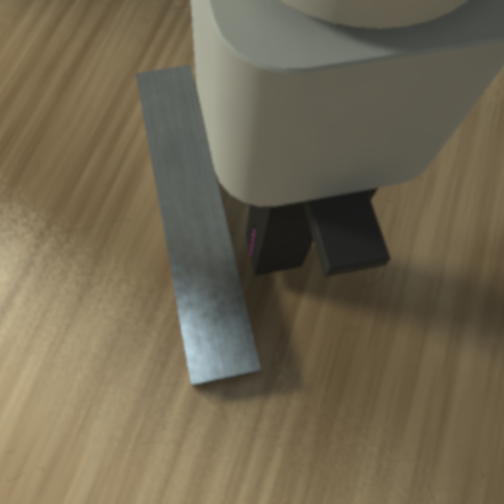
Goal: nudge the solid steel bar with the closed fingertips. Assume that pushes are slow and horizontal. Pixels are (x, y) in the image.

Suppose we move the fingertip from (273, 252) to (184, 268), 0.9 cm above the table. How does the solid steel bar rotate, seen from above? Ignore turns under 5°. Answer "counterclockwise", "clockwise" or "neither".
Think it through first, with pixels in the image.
In the image, it goes mostly left.
The center of mass is at (191, 210).
The push's line passes below the center of mass.
Pushing left, below the center of mass, turns it clockwise.
Answer: clockwise
